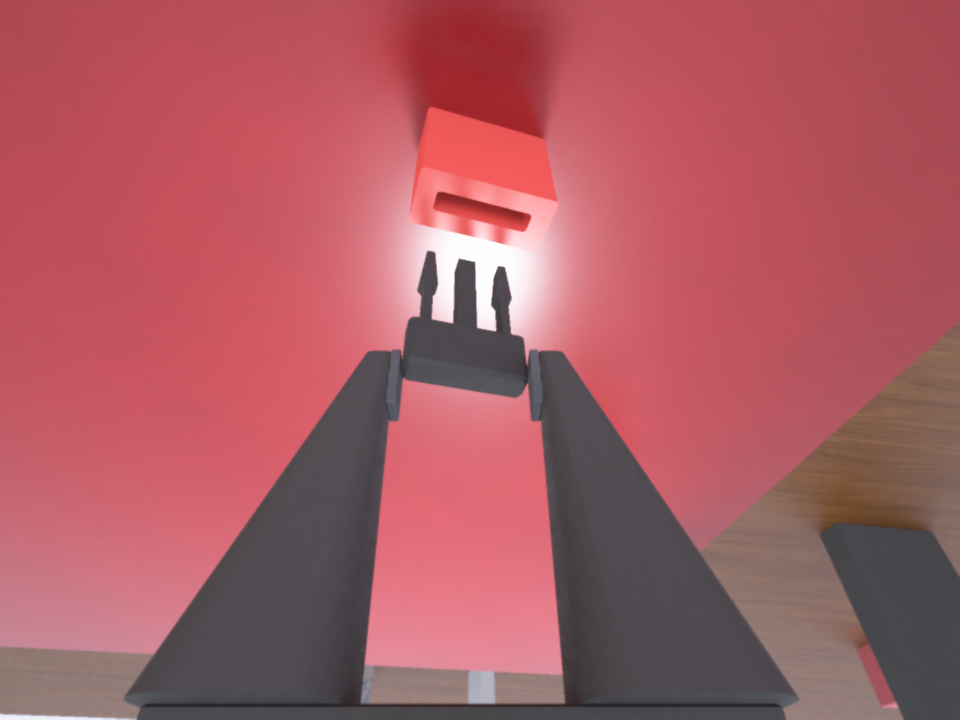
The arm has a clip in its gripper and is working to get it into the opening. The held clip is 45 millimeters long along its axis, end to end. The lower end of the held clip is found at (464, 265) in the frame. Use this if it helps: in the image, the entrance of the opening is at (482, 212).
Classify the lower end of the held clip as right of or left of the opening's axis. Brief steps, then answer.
Tip at (464, 265), opening at (482, 212)
Gap along the axis ≈ 3.0 mm
Pushed straight in, it lands at (464, 259)
Its miss has a component of 18.2 px left
Scale that way ≈ 3.47 px/mm
Offset = 18.2 / 3.47 = 5.2 mm
=> left

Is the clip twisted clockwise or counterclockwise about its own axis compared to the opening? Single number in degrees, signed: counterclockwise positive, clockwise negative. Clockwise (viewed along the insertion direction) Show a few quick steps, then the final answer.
Across its tip, its midline runs from (425, 257) to (503, 273)
Matched to the opening, that would run from (425, 256) to (503, 274)
So it's rolled about 1° counterclockwise
=> 1

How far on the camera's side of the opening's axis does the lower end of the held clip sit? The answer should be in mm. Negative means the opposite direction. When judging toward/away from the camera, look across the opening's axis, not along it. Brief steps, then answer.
Tip at (464, 265), opening at (482, 212)
Gap along the axis ≈ 3.0 mm
Pushed straight in, it lands at (464, 259)
Its miss has a component of 47.0 px farther from the camera
Scale that way ≈ 2.92 px/mm
Offset = 47.0 / 2.92 = 16.1 mm
=> -16.1

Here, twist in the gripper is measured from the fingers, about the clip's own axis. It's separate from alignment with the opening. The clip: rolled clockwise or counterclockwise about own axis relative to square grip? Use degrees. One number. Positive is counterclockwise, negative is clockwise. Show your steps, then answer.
Across its tip, its midline runs from (425, 257) to (503, 273)
Square in the fingers, that would run from (424, 265) to (505, 265)
So it's rolled about 15° clockwise
=> -15
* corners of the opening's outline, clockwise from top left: (437, 190), (532, 214), (525, 232), (432, 209)
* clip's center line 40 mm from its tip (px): (465, 366)
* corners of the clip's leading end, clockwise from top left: (427, 250), (506, 266), (500, 280), (423, 264)
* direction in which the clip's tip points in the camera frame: [-0.01, -0.72, 0.69]
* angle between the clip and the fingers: 3 degrees
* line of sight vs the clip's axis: 37 degrees
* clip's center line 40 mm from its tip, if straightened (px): (464, 366)
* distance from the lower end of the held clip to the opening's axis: 16.9 mm
